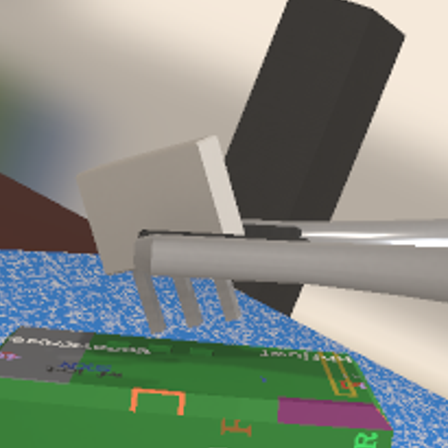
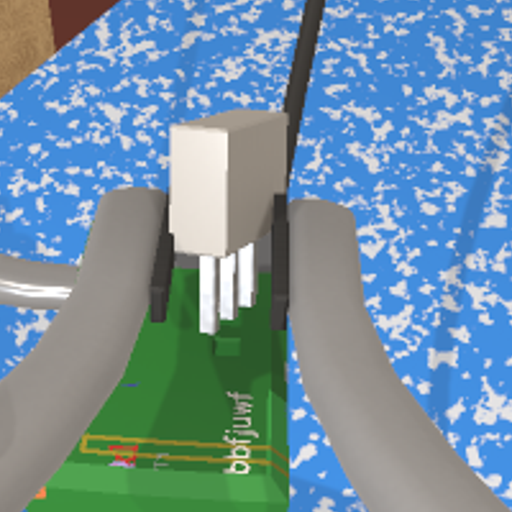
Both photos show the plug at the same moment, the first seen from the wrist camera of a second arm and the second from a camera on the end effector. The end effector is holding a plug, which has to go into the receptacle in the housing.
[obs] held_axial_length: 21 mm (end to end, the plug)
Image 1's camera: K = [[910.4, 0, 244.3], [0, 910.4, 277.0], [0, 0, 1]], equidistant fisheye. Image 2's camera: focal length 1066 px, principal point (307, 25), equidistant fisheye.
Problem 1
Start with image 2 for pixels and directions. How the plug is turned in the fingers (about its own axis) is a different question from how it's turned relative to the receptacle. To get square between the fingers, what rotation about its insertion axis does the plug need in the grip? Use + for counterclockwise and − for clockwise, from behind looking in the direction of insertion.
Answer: 22°
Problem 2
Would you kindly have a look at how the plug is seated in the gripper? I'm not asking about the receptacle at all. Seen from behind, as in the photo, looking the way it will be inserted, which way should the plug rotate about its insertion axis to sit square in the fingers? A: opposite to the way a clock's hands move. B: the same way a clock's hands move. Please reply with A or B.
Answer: A
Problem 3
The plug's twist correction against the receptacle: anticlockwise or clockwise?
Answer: The twist correction is anticlockwise.
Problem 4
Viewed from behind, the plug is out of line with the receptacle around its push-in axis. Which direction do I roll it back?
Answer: Counterclockwise
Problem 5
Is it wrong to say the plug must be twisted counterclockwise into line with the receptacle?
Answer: No
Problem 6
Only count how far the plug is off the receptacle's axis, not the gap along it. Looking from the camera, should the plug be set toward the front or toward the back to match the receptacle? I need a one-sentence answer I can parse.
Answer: It should be set toward the back.
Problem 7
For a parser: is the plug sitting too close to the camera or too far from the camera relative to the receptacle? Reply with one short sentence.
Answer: It is too close to the camera.
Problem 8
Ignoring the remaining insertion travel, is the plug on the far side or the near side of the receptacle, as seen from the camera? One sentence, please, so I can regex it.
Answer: It is on the near side.
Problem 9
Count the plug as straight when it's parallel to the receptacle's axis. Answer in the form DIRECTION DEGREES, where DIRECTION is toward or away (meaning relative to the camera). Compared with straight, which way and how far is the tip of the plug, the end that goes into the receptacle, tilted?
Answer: toward 21
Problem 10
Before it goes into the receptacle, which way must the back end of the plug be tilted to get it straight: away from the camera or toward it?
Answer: The back end must be tilted 21° toward the camera.
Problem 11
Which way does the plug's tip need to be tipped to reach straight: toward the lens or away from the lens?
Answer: Away from the lens, by 21°.
